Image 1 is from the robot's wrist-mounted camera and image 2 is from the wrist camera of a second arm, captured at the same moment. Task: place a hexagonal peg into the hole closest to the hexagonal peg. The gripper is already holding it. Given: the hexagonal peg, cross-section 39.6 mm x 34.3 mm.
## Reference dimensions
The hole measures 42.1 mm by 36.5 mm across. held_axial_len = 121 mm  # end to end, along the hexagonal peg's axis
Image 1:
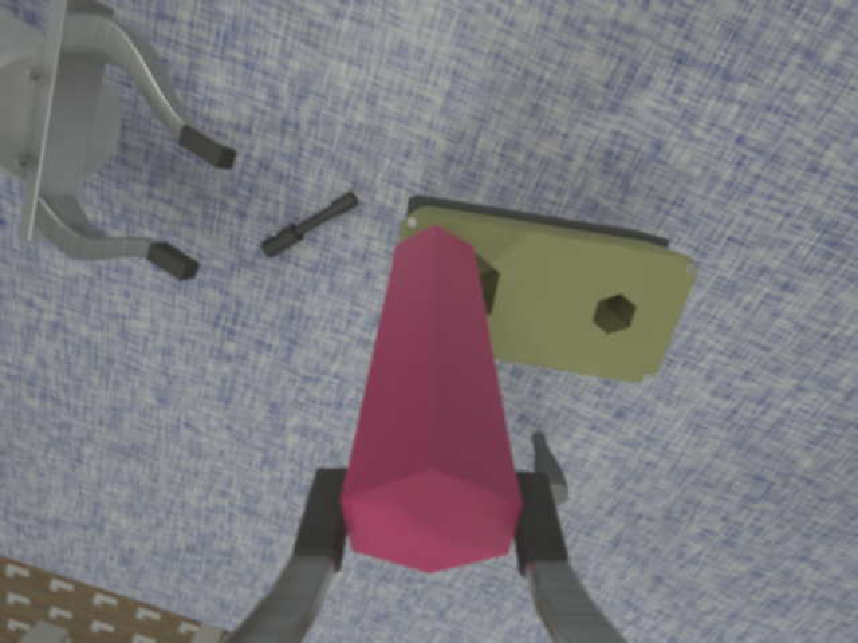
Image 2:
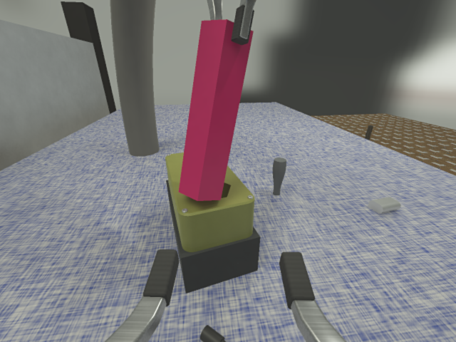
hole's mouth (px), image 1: [458, 288]
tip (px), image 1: [434, 265]
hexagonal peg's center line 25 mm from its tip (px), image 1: [433, 293]
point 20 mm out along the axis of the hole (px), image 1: [457, 299]
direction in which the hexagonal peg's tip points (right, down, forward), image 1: [0.02, -0.56, 0.83]
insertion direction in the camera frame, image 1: [0.08, -0.34, 0.94]
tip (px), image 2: [201, 191]
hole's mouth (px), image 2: [209, 189]
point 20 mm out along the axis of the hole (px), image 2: [208, 169]
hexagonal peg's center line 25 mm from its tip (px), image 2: [206, 163]
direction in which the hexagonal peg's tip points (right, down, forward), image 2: [-0.19, 0.95, 0.27]
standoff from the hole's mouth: 6.8 mm
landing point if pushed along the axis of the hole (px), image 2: [201, 198]
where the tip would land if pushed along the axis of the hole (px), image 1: [435, 262]
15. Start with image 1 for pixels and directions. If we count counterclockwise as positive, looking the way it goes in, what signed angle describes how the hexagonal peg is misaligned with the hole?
8°
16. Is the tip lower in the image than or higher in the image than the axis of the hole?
higher
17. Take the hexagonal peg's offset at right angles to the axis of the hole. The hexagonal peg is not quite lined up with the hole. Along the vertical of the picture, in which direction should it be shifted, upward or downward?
Downward
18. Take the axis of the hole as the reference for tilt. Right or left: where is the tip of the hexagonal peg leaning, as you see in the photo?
left
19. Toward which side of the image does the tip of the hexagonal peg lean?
Left
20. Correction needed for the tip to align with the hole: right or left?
right
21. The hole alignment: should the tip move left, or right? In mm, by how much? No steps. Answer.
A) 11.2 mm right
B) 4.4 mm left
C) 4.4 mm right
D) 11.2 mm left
A
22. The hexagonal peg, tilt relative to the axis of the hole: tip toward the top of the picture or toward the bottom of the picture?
up
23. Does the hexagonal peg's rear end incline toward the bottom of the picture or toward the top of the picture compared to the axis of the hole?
down
